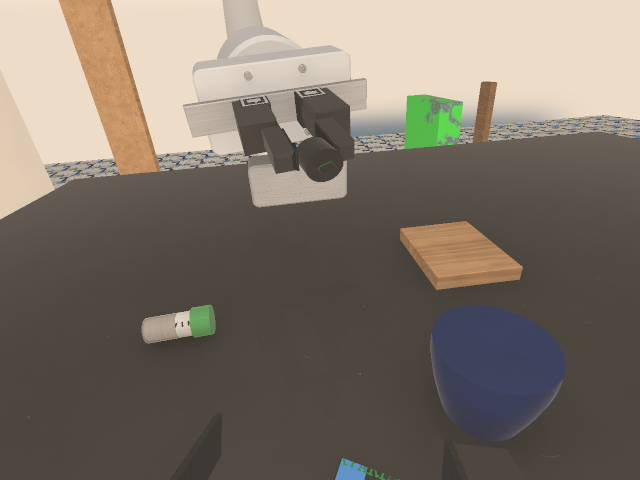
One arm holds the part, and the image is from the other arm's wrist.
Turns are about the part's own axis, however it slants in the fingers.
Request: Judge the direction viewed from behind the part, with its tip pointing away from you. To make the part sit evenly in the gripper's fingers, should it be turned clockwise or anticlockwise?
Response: anticlockwise
